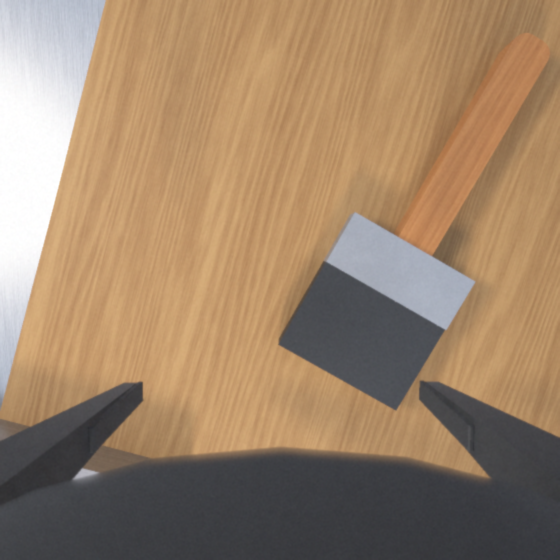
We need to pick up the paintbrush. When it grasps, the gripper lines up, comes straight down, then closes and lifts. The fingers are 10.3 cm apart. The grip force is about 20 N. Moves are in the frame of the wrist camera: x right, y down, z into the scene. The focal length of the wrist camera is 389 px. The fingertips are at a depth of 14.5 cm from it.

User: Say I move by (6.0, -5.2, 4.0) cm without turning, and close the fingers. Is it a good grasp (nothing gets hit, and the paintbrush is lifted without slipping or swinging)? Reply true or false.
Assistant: true
